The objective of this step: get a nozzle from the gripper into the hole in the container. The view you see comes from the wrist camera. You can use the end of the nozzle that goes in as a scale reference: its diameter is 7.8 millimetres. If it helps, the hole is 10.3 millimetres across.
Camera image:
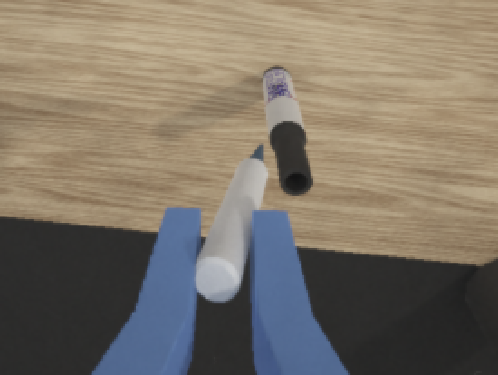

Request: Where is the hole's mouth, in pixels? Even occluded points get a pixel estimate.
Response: (296, 182)
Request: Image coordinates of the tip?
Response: (261, 145)
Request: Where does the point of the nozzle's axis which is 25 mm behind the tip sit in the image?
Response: (252, 171)
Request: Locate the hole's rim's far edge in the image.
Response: (297, 191)
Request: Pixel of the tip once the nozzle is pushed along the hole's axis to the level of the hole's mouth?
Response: (260, 132)
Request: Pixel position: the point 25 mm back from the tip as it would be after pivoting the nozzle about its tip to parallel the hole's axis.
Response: (265, 187)
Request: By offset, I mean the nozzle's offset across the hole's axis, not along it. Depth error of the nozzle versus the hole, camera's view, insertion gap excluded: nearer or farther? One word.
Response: nearer
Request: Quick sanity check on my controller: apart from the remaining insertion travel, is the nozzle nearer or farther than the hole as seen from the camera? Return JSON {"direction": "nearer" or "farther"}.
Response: {"direction": "nearer"}
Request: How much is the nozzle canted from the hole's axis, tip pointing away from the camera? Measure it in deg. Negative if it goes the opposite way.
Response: 15
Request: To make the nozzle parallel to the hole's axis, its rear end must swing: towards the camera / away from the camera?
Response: Away
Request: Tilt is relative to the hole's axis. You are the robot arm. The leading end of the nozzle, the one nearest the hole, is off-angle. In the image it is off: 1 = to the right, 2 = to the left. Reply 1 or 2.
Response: 1
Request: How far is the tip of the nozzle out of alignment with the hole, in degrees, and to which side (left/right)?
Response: 8 degrees, right
